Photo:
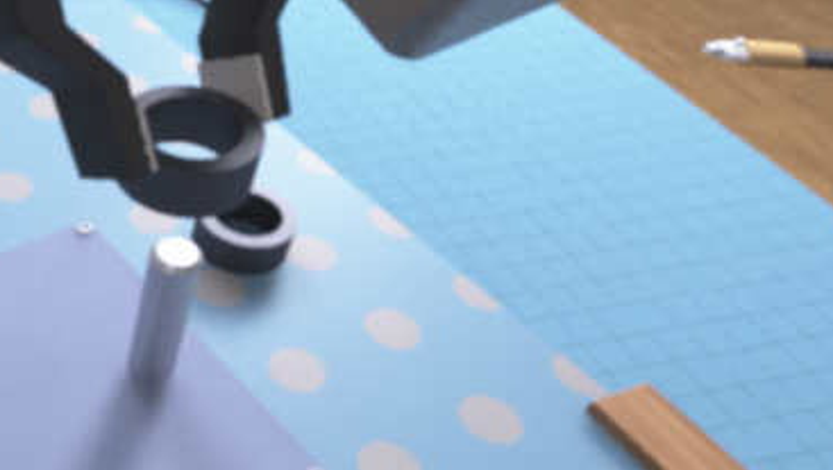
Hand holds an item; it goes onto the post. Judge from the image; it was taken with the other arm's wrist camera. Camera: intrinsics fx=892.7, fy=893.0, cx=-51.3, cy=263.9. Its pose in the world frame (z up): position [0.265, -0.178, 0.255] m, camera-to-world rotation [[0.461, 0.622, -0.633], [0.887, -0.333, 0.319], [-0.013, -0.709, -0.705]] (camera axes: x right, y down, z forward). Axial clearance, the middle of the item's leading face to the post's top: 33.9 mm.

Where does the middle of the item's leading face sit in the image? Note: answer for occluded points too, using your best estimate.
[181, 173]

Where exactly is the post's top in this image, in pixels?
[177, 251]

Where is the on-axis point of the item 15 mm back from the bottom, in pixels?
[190, 129]

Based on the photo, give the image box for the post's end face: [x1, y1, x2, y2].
[156, 238, 197, 265]

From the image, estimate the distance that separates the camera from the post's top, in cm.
28.6 cm

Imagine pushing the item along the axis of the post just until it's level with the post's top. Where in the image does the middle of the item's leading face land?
[162, 259]

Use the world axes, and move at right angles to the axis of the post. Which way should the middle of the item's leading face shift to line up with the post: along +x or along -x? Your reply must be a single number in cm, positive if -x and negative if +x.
+0.06

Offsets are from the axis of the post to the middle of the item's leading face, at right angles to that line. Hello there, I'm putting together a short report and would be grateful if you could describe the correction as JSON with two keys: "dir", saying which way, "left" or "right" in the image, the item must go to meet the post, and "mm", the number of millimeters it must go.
{"dir": "right", "mm": 3.8}

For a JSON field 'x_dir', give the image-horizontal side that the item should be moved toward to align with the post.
right

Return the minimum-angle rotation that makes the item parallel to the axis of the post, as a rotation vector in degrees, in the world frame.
[0, 0, 0]

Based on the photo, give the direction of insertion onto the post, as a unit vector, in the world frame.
[0.00, 0.00, -1.00]

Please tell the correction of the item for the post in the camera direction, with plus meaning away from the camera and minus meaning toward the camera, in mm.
+4.7 mm

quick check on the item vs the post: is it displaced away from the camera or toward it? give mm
toward the camera, 4.7 mm

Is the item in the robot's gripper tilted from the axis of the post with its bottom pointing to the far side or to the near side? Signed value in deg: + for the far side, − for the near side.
+1

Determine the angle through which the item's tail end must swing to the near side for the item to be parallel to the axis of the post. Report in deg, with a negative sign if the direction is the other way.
-1

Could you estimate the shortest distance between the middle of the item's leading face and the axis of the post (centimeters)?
0.60 cm
